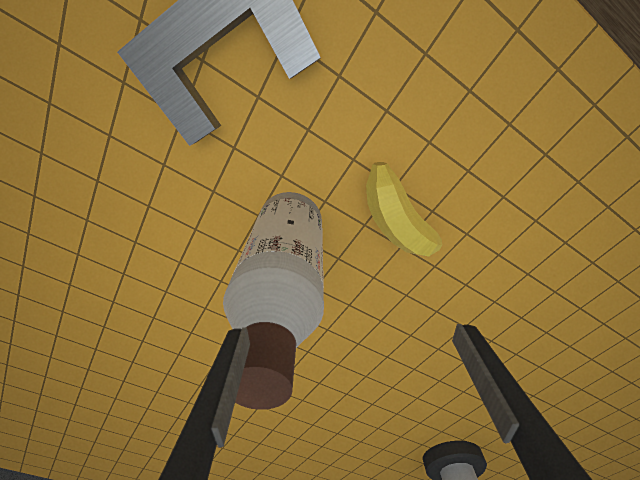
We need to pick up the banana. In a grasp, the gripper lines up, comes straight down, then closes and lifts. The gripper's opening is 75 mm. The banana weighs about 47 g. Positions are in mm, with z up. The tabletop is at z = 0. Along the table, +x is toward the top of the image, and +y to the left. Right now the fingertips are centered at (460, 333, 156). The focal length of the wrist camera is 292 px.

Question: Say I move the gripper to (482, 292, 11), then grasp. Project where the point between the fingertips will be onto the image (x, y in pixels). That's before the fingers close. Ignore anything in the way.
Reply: (388, 166)

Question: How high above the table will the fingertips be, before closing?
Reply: 11 mm

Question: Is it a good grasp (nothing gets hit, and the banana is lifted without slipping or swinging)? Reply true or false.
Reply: false

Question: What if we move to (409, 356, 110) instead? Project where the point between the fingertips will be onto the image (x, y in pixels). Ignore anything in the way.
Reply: (301, 334)

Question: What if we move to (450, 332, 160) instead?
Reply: (353, 361)

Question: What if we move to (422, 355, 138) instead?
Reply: (299, 361)

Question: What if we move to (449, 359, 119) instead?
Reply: (291, 291)
